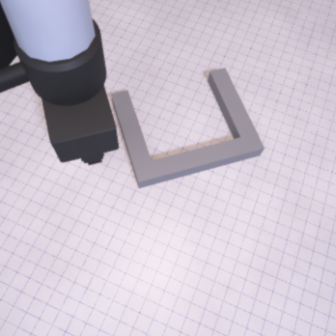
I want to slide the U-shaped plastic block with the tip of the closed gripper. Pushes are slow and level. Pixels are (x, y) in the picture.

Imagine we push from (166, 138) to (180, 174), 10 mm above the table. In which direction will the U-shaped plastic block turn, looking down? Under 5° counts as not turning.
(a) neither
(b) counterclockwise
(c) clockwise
b
